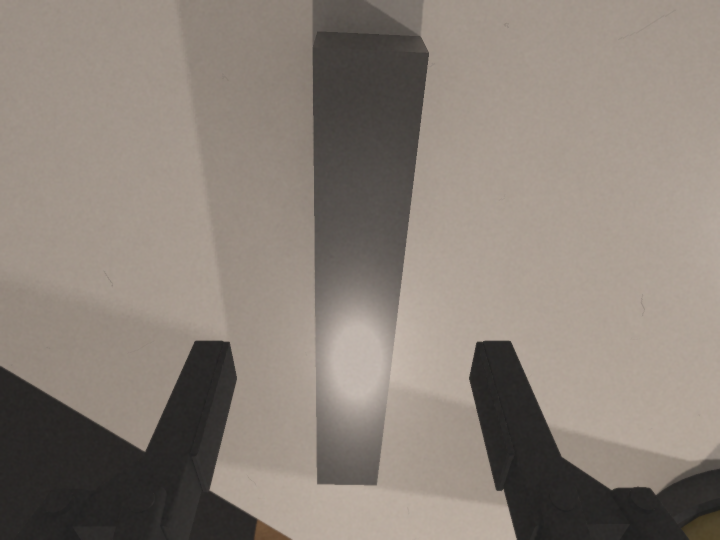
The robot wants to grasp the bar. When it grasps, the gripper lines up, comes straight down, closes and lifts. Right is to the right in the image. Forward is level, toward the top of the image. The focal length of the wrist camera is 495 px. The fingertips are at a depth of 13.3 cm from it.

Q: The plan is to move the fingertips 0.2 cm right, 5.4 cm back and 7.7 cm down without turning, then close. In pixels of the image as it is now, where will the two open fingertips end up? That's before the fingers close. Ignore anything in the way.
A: (288, 318) and (428, 318)

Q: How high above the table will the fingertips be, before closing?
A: 0.6 cm

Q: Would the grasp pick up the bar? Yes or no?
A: Yes

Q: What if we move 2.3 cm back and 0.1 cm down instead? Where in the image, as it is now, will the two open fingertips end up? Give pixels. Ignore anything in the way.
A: (246, 411) and (461, 410)

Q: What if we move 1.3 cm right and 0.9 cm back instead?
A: (285, 381) and (514, 381)
